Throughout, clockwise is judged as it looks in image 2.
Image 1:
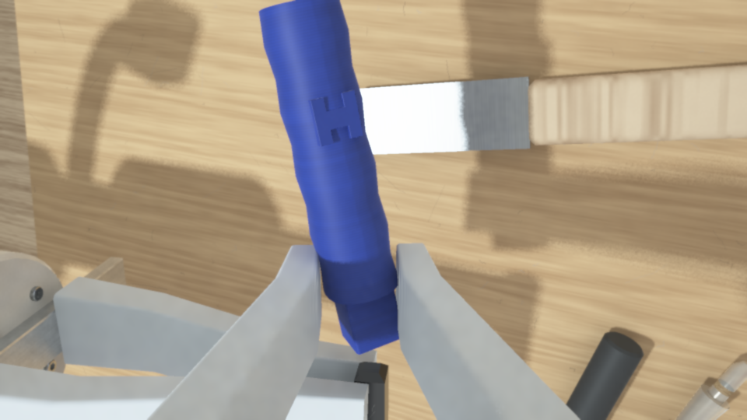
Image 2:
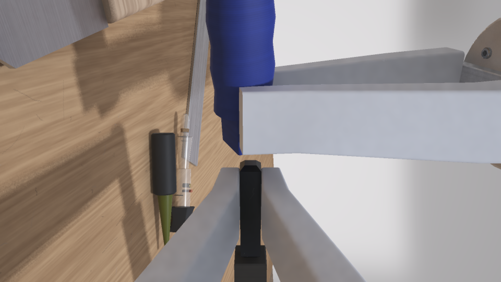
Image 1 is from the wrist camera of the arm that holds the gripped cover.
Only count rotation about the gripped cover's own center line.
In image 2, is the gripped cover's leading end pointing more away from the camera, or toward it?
Away
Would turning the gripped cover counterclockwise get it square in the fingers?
No
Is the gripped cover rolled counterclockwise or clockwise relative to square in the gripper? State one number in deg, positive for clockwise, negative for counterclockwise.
-20
